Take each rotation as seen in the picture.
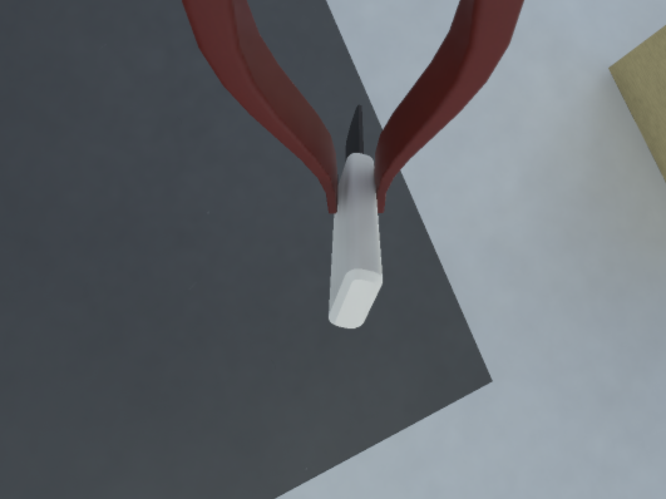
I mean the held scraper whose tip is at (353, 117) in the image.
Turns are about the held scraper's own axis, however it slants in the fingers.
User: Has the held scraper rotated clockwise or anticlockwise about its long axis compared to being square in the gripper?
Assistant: Clockwise
